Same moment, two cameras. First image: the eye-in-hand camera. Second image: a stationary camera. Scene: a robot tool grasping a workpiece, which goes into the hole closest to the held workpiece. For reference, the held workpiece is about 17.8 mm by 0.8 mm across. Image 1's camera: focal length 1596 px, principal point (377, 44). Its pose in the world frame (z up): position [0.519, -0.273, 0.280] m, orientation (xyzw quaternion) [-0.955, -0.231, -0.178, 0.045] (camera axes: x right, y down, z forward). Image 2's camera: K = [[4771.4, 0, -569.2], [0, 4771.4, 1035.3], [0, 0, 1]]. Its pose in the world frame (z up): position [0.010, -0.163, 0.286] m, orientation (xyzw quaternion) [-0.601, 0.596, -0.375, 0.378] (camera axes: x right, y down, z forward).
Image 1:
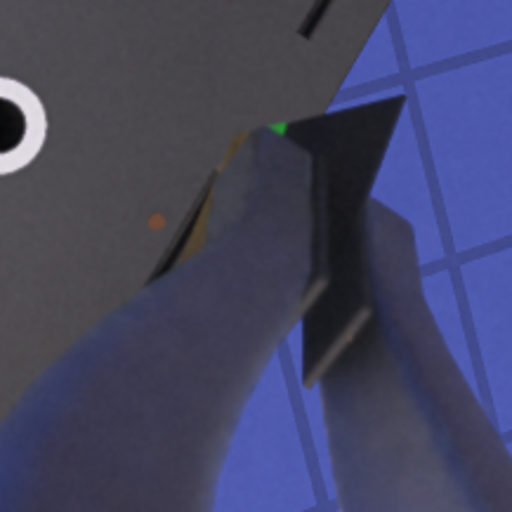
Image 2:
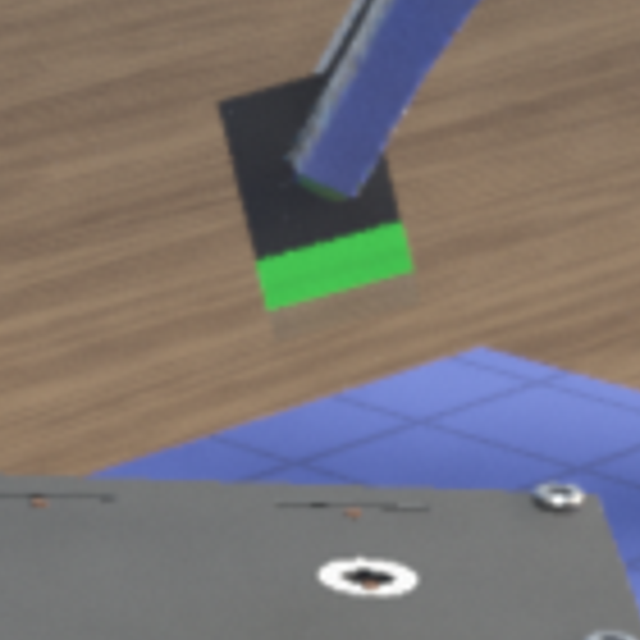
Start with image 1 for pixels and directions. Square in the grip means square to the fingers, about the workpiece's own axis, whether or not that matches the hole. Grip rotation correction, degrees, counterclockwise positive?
-7.2°

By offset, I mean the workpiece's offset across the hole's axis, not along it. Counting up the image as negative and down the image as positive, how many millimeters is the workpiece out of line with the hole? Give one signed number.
-6.0 mm

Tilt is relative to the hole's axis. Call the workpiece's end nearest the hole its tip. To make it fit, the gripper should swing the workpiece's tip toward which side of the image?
Right

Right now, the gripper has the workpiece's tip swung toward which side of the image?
Left

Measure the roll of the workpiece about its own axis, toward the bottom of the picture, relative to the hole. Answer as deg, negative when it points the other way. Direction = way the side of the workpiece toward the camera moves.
1.7

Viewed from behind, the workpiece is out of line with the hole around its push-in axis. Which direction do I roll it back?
Clockwise

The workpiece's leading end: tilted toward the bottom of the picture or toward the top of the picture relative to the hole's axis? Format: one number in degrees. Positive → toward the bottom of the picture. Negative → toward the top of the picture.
10.0
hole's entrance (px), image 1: (182, 237)
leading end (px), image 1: (206, 208)
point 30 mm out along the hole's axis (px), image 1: (253, 268)
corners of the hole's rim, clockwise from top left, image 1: (216, 168), (227, 175), (148, 307), (137, 301)
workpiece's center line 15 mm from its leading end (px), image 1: (284, 194)
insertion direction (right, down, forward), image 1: [-0.36, 0.00, 0.93]
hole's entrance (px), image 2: (351, 504)
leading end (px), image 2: (347, 322)
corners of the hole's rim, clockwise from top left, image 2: (275, 500), (426, 504), (427, 509), (276, 504)
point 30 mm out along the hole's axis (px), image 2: (372, 269)
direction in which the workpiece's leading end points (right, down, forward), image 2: [0.28, 0.93, 0.25]
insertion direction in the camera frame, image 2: [0.00, 0.90, 0.43]
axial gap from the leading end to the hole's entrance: 25.3 mm
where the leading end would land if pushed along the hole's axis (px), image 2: (330, 521)
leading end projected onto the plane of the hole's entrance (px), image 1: (151, 189)

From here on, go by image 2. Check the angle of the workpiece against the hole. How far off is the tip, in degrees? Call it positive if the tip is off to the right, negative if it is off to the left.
+18.0°

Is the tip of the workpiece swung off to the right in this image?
Yes.
